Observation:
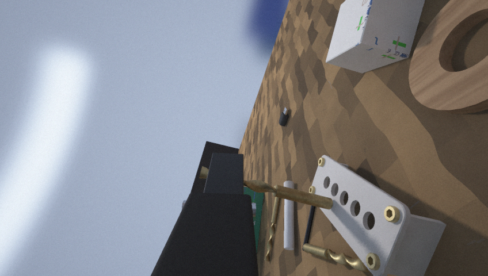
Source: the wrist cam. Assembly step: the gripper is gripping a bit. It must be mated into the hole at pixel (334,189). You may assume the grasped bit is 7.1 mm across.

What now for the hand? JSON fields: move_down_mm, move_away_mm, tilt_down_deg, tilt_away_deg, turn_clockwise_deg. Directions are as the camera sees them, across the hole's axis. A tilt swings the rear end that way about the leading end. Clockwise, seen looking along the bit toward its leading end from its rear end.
{"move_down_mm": -9.1, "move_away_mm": -0.1, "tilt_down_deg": 1, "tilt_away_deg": 1, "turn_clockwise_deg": 0}
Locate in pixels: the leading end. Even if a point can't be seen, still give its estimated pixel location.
(330, 204)
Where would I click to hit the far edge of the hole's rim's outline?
(331, 189)
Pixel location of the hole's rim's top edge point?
(335, 183)
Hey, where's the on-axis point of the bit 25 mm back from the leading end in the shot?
(292, 194)
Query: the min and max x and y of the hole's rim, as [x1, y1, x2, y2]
[331, 183, 338, 196]
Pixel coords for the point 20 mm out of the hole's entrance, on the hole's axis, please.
(304, 182)
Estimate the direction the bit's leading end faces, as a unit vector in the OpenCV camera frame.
[0.96, 0.26, 0.12]
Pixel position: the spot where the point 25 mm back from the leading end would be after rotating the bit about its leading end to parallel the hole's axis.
(291, 195)
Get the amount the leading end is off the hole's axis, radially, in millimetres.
9.1
